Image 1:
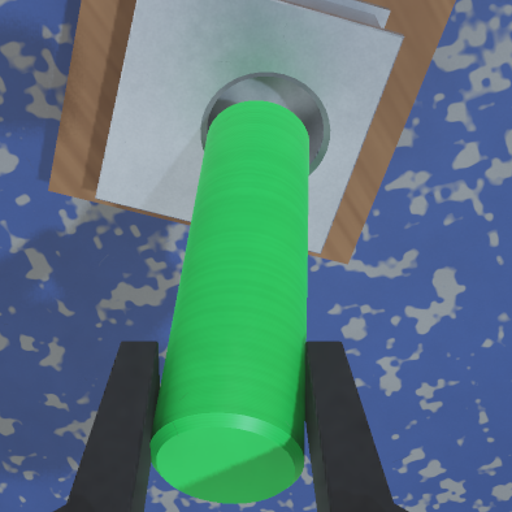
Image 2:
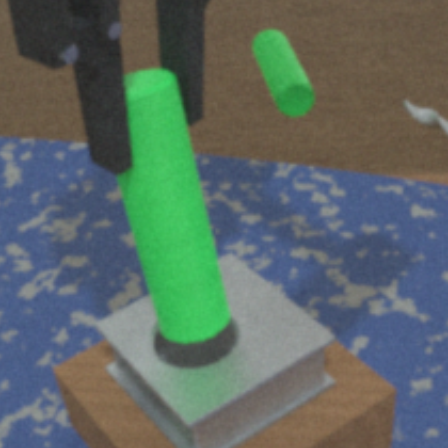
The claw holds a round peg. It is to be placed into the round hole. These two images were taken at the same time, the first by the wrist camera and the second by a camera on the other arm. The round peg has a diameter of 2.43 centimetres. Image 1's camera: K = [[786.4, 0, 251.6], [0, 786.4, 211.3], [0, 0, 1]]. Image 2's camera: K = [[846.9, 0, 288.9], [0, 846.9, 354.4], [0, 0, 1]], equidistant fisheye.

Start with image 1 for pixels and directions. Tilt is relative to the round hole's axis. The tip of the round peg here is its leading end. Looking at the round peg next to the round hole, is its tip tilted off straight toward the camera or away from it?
Its tip is tilted off toward the camera.

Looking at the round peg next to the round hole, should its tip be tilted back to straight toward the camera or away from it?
Its tip should be tilted back away from the camera.

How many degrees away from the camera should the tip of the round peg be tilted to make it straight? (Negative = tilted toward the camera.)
11°

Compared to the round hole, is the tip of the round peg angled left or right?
Right.

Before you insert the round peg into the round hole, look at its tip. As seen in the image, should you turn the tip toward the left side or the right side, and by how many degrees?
The left side, 3 degrees

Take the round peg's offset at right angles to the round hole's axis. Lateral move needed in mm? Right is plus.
2 mm
